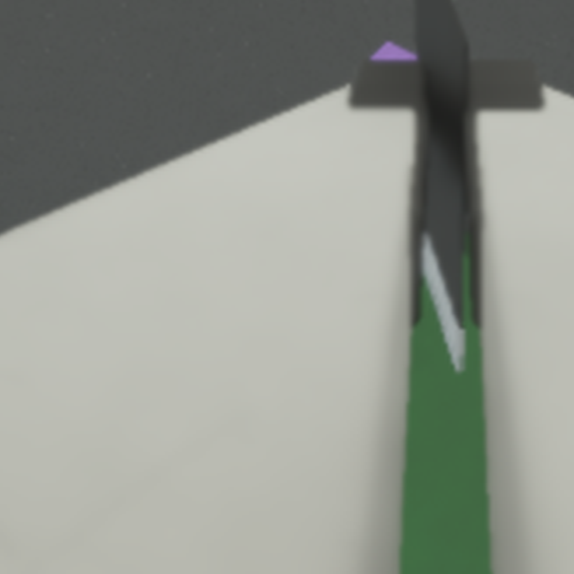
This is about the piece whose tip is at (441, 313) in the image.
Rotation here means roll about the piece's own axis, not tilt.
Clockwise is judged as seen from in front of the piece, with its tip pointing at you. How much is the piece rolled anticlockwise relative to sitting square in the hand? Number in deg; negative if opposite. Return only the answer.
-16
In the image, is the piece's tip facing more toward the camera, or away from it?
Away
